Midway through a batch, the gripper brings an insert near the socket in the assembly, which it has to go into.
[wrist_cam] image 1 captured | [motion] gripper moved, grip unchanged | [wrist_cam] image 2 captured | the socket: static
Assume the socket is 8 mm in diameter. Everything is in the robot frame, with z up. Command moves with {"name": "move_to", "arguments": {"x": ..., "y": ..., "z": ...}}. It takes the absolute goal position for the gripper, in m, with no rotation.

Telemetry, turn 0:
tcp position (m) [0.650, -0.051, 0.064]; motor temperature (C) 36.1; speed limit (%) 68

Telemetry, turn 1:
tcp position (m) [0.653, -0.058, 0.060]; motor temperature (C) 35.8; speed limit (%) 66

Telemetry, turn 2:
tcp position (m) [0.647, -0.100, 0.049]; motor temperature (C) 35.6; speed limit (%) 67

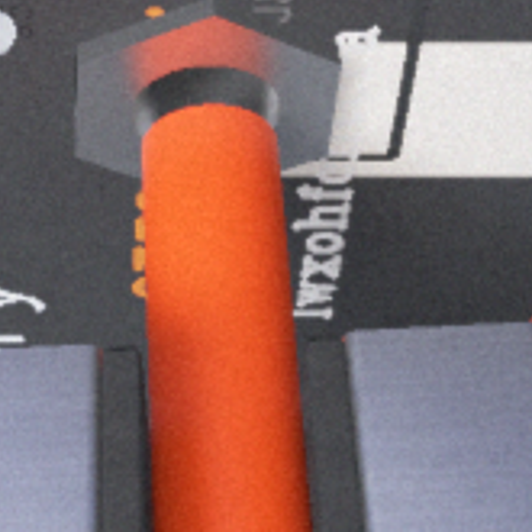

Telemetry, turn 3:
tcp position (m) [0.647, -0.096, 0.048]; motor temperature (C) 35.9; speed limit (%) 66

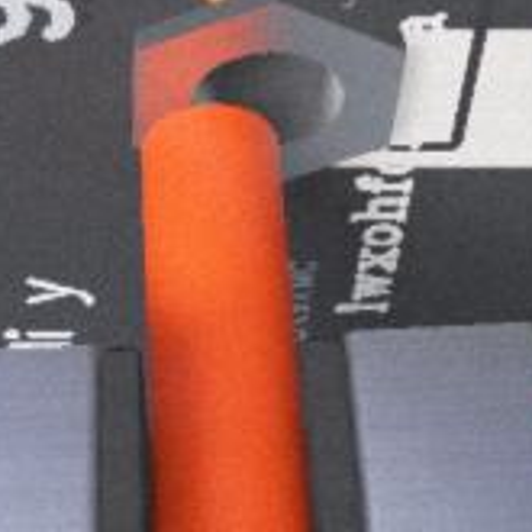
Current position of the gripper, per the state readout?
[0.647, -0.096, 0.048]
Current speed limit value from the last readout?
66%
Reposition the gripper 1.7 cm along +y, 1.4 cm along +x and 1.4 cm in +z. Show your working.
Now at [0.647, -0.096, 0.048]
Move by [0.014, 0.017, 0.014]
x: 0.647 + 0.014 = 0.661
y: -0.096 + 0.017 = -0.079
z: 0.048 + 0.014 = 0.062
Answer: {"name": "move_to", "arguments": {"x": 0.661, "y": -0.079, "z": 0.062}}
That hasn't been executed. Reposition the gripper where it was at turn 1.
{"name": "move_to", "arguments": {"x": 0.653, "y": -0.058, "z": 0.060}}
